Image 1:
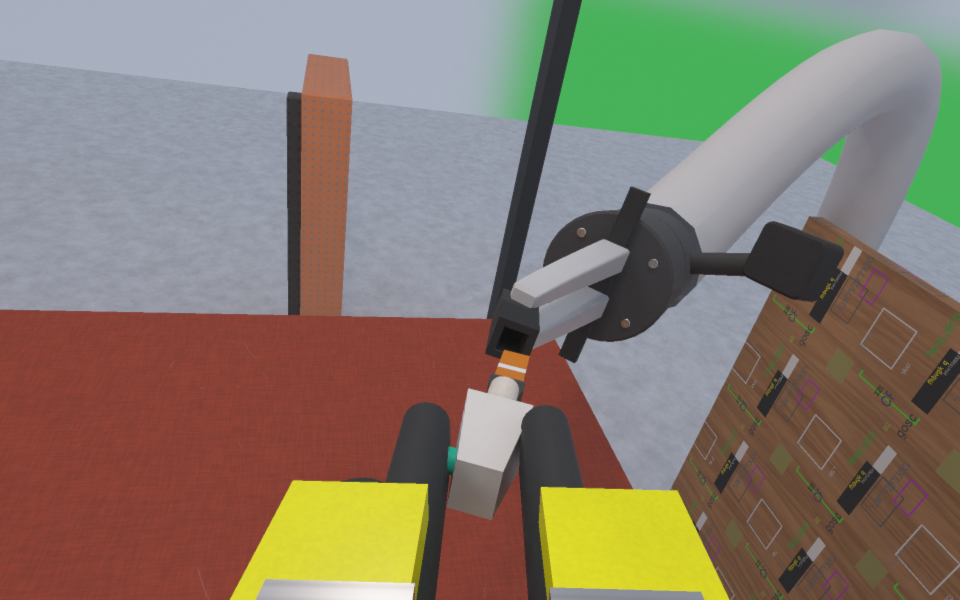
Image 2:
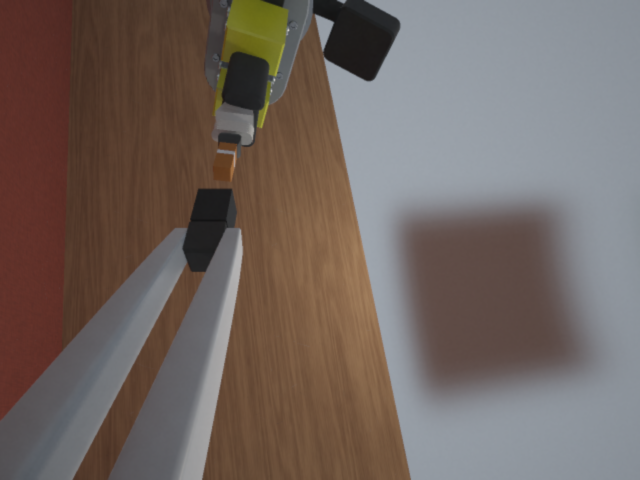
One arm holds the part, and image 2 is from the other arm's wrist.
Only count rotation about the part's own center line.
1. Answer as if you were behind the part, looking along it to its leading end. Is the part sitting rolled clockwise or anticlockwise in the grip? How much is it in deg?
clockwise, 10 degrees

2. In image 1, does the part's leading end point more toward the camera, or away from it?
away

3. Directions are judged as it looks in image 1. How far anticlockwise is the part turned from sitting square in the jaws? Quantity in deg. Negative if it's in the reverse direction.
-10

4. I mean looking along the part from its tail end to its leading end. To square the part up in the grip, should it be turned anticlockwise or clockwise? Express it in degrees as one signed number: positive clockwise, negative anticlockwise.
-10

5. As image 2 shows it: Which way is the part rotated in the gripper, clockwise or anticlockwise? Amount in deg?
anticlockwise, 10 degrees
